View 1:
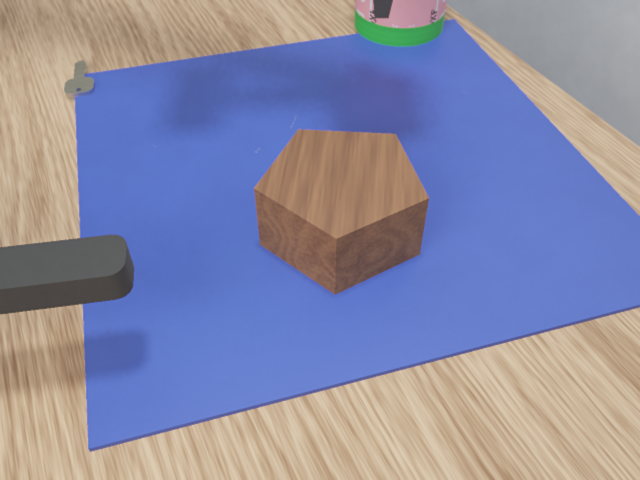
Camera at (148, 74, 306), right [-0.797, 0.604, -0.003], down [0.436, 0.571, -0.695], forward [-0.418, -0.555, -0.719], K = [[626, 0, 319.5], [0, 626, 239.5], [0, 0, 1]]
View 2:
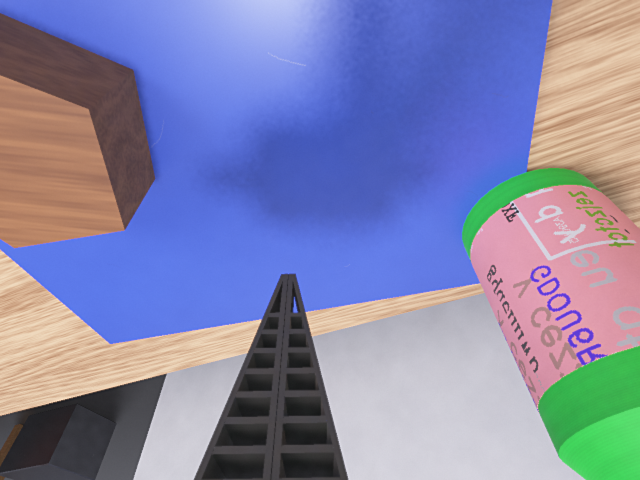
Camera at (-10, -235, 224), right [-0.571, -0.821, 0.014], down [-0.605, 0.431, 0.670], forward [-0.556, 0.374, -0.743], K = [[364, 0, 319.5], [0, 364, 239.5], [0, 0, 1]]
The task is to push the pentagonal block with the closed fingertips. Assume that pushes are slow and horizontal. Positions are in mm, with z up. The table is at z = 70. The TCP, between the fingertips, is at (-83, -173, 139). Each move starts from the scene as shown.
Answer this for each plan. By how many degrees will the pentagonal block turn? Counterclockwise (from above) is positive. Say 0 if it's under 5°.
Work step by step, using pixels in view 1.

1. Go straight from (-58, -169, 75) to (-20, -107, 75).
Center of mass: (341, 204)
Path: (348, 129) to (365, 209)
Looking along the push, its line passes 15 mm left of the center of mass.
Pushing on the left turns it clockwise.
Answer: -12

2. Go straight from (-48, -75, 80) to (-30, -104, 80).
Center of mass: (341, 204)
Path: (447, 213) to (384, 198)
Looking along the push, its line passes 23 mm right of the center of mass.
Pushing on the right turns it counterclockwise.
Answer: 11
